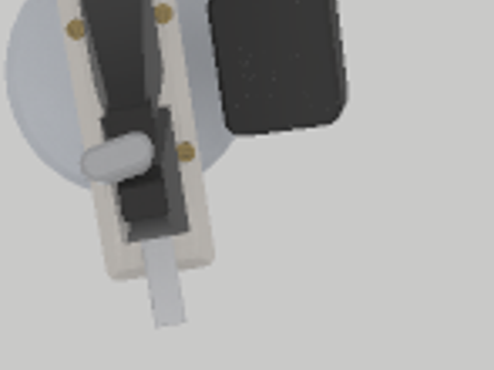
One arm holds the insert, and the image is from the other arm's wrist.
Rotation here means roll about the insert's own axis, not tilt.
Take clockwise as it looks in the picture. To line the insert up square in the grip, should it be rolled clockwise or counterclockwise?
clockwise
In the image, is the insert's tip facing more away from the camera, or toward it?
toward
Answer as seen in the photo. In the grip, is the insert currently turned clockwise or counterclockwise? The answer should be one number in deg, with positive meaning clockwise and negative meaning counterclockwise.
-9.4
